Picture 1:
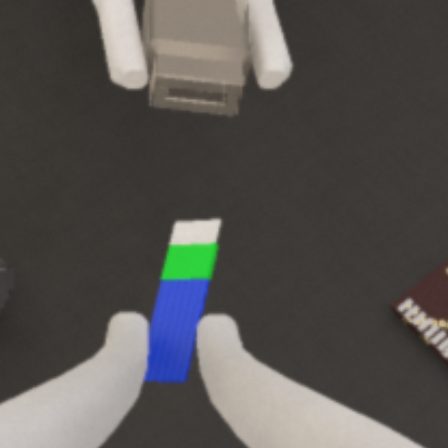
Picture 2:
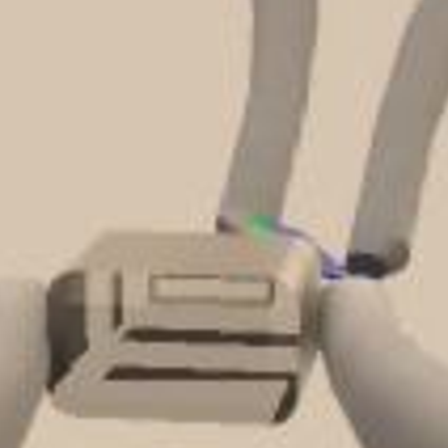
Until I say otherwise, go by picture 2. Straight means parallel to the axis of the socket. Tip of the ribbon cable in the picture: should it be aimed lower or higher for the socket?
lower
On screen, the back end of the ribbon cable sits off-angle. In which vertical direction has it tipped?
Down
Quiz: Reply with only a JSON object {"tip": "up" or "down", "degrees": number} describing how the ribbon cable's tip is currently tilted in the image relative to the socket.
{"tip": "up", "degrees": 15}
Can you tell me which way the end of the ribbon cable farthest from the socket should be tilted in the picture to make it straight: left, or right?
Left
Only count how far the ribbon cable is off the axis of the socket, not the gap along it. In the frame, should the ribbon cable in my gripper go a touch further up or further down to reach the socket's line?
up
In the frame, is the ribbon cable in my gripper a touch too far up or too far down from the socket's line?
down
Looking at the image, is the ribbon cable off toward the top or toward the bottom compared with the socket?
It's off toward the bottom of the image.
